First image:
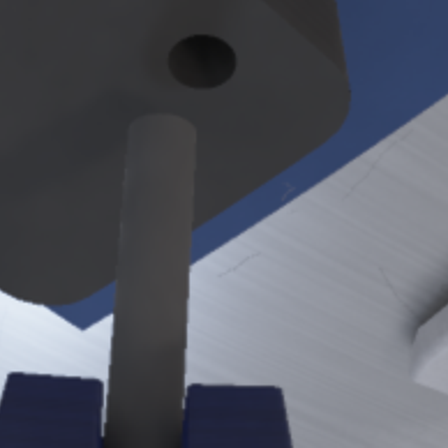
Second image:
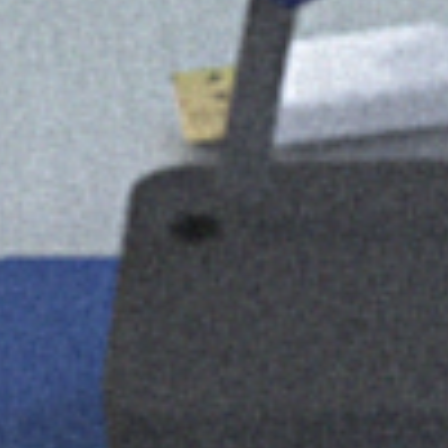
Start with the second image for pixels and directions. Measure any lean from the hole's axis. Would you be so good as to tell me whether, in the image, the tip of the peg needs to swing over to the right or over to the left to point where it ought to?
It needs to swing 14.4° over to the right.

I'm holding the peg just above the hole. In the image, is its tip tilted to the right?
No

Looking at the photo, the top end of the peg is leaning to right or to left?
right

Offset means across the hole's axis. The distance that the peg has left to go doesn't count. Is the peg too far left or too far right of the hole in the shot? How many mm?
Right, 5.7 mm

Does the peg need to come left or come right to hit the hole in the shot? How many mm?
Left, 5.7 mm

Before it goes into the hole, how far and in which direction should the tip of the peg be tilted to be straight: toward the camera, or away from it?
10.7° away from the camera

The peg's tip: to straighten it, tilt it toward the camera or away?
Away, by 10.7°.
